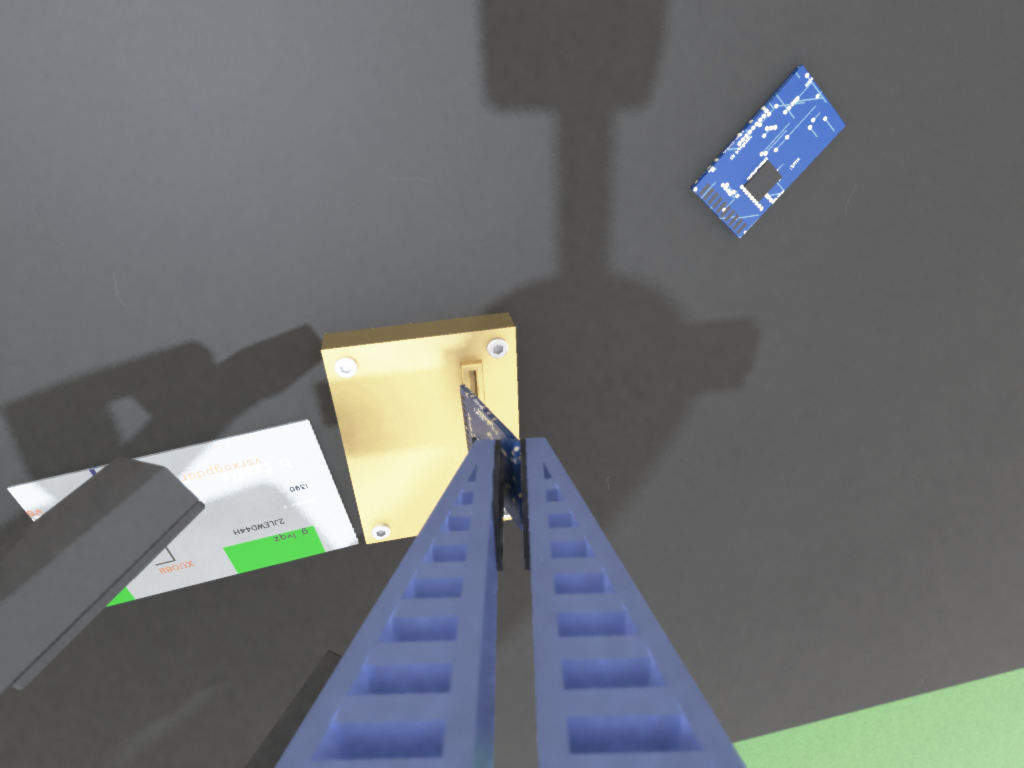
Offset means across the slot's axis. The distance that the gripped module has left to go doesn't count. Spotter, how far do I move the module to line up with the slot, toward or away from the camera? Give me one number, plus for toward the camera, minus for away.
-0.9 mm
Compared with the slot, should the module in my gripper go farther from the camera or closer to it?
It should go farther from the camera.
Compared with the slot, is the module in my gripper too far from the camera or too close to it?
It's too close to the camera.
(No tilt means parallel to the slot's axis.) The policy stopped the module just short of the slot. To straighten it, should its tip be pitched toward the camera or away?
Its tip should be pitched toward the camera.
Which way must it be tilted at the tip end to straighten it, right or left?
right
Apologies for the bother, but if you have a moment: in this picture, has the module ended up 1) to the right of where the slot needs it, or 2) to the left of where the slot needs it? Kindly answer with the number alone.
2
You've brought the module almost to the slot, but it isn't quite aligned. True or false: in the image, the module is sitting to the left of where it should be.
True
